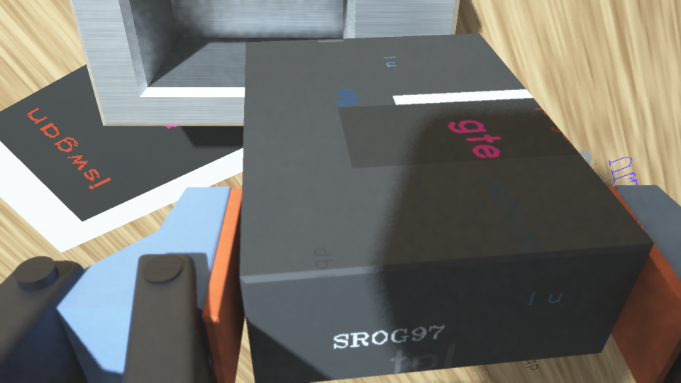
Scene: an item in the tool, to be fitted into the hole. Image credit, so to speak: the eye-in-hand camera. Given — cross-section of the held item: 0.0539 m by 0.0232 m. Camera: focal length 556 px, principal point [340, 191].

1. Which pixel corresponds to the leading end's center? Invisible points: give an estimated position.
[363, 82]
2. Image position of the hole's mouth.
[242, 46]
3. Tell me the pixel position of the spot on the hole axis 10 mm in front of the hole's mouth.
[237, 61]
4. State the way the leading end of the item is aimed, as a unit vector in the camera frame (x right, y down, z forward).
[-0.12, -0.61, 0.79]
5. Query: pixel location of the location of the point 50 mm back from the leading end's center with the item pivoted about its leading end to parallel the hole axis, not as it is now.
[379, 211]
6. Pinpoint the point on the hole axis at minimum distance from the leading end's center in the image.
[231, 79]
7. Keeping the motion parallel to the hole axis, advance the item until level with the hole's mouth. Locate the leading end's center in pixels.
[359, 50]
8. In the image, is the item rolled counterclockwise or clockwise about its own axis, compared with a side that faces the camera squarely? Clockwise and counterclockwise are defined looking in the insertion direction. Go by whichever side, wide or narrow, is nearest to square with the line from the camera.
clockwise
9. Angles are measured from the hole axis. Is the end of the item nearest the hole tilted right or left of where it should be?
left
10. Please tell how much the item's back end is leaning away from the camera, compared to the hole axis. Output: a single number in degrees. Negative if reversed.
+0.7
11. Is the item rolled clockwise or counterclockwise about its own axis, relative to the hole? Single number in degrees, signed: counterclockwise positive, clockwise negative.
0.0
